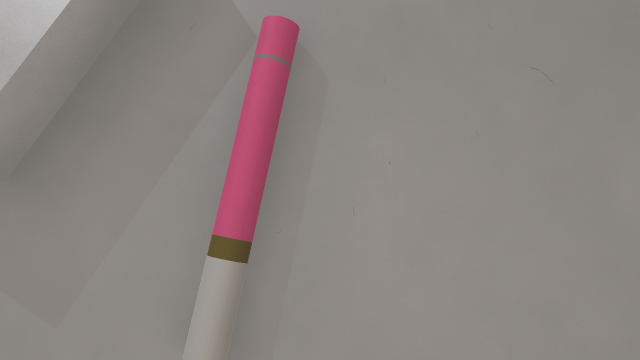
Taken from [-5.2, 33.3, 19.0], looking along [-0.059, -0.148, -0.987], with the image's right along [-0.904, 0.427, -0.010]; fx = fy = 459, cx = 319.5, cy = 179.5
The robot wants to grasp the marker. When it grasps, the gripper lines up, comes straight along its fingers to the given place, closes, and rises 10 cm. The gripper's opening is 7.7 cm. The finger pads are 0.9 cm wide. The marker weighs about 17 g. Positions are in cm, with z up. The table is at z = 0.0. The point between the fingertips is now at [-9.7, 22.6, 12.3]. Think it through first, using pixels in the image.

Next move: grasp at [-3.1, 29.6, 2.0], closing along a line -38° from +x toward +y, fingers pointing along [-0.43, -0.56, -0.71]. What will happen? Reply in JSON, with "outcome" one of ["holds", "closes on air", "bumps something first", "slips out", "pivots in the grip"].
Open fingertips: [135, 165] and [333, 209]
Their height above the table: 2.0 cm
Way in: clear.
Between the pads: nothing. They close 0.1 cm short of it.
Answer: {"outcome": "closes on air"}
